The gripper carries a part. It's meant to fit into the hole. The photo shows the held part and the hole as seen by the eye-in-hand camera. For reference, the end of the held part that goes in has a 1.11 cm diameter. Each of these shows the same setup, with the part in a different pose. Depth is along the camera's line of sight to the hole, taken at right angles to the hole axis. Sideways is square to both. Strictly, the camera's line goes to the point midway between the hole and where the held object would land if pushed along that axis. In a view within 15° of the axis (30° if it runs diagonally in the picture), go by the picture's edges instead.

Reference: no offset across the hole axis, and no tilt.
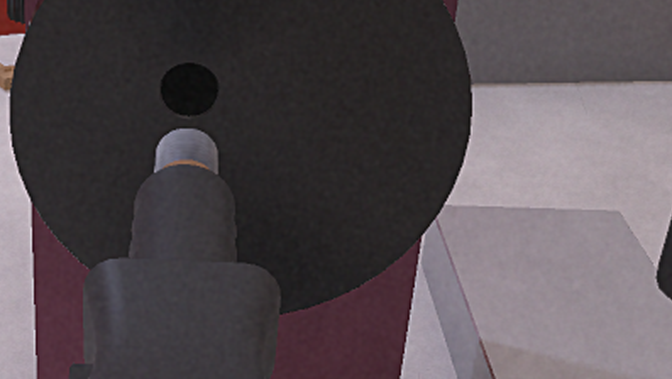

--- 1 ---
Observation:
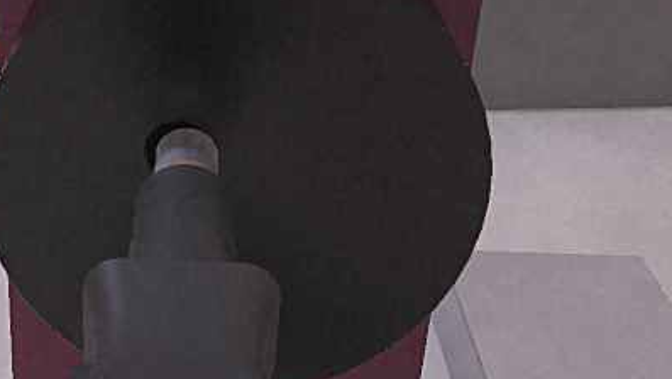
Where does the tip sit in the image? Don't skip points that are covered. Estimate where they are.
(186, 155)

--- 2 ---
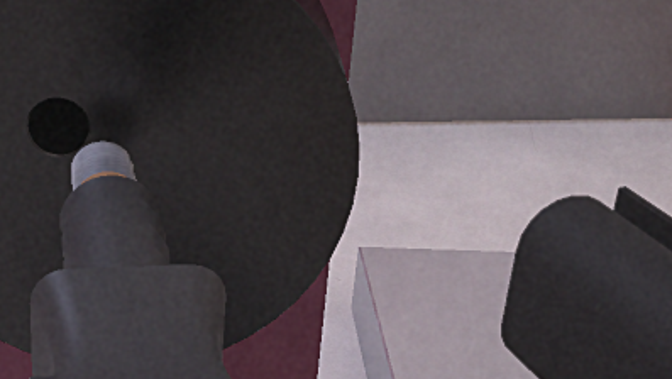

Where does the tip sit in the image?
(101, 168)

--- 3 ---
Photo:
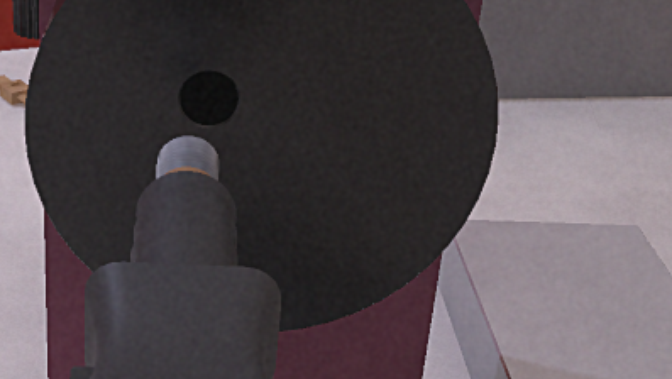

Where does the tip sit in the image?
(188, 163)

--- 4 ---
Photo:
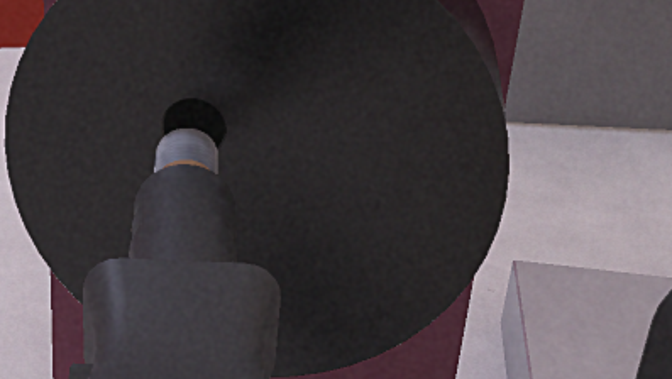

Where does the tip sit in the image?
(186, 155)

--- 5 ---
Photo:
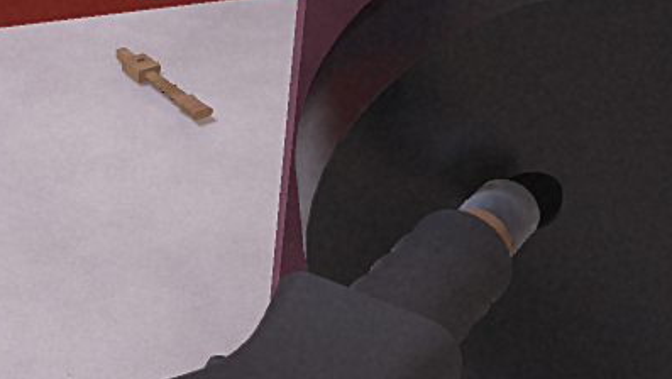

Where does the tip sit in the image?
(506, 209)

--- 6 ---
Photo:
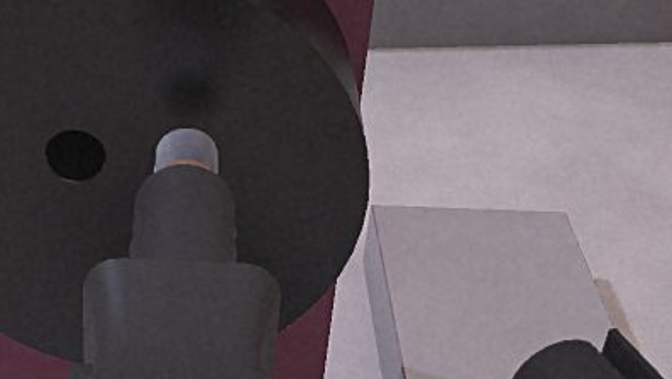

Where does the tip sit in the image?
(186, 155)
